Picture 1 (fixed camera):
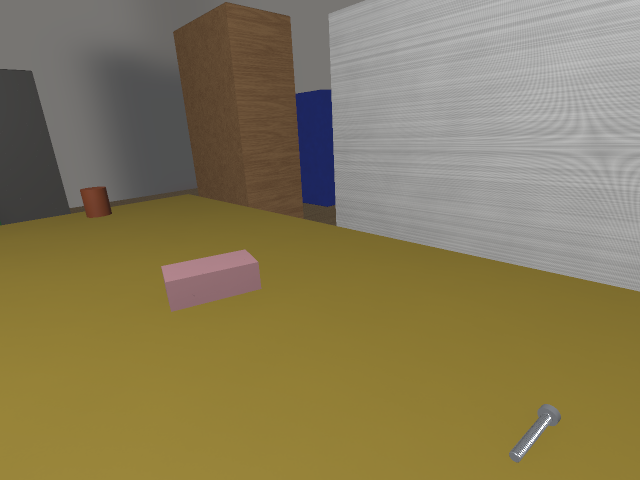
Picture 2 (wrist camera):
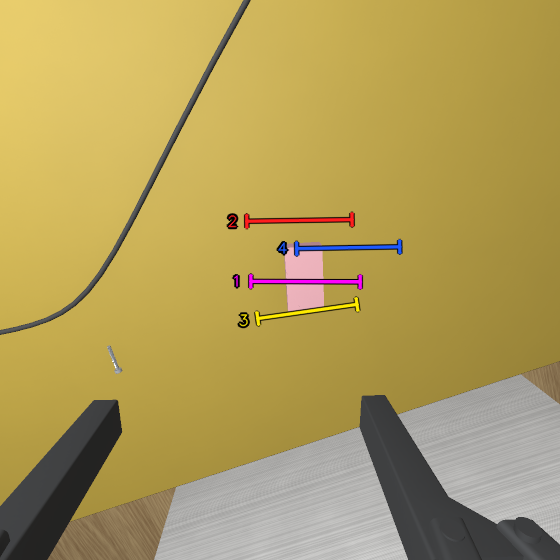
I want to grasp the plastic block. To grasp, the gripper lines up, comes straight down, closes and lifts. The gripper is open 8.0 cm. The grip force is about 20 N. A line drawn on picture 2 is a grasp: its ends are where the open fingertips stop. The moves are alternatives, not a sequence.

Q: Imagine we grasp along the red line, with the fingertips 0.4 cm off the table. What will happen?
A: The fingers miss it, and close on air.

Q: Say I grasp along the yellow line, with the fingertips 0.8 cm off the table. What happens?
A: It's held firmly, and lifts cleanly.
